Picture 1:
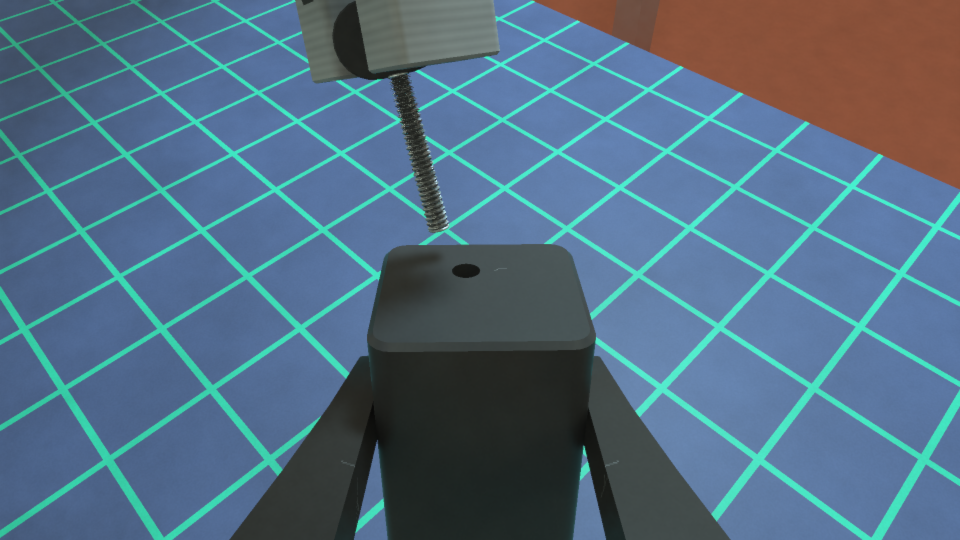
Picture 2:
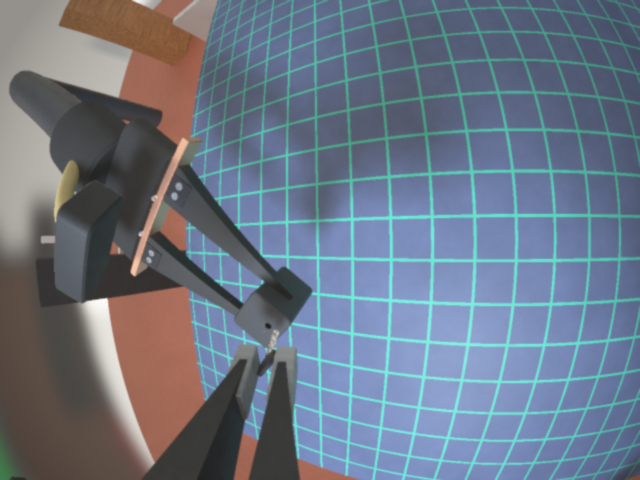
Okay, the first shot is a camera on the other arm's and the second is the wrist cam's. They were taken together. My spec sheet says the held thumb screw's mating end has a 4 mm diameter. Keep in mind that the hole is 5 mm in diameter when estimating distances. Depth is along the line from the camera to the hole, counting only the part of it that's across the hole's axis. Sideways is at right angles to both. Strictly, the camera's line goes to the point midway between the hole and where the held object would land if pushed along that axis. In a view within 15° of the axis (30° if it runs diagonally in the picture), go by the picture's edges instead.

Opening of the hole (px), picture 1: [466, 270]
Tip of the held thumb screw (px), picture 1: [439, 229]
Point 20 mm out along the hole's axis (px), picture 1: [465, 161]
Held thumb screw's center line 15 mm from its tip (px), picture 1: [417, 146]
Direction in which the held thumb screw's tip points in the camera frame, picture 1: [0.22, 0.91, 0.35]
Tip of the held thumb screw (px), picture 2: [275, 332]
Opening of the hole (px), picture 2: [268, 326]
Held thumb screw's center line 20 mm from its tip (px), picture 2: [270, 349]
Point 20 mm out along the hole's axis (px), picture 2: [254, 343]
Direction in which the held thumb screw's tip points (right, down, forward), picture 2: [0.00, -0.18, 0.98]
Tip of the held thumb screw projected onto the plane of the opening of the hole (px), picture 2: [278, 328]
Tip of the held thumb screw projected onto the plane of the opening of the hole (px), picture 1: [439, 253]
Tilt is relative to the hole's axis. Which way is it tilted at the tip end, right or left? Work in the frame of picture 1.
right
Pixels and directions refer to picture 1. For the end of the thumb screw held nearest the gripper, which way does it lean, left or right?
left
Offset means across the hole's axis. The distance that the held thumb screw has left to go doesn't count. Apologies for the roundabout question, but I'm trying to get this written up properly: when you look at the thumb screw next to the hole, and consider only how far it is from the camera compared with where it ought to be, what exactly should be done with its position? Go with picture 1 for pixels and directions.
Move it closer to the camera
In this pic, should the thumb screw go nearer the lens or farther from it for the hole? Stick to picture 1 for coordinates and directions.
Nearer
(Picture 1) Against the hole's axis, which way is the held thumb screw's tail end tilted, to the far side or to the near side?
Far side
